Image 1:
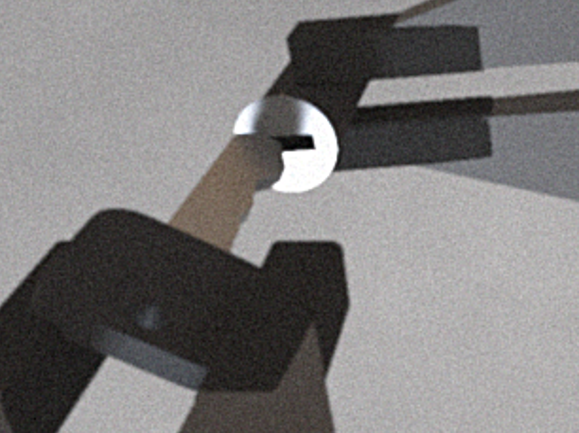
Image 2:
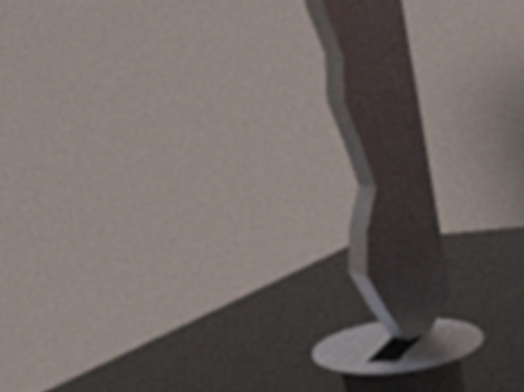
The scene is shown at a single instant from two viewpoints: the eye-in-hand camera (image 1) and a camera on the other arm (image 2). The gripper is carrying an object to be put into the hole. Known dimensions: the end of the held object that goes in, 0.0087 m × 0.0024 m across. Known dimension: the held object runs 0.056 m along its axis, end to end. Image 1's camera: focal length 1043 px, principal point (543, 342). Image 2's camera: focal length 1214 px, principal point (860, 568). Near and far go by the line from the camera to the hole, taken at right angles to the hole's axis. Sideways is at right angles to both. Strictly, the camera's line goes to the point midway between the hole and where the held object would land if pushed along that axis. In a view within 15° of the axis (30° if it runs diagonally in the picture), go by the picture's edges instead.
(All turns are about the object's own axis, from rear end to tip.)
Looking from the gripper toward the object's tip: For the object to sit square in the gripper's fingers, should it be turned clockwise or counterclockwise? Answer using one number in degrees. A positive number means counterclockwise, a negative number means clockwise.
+29
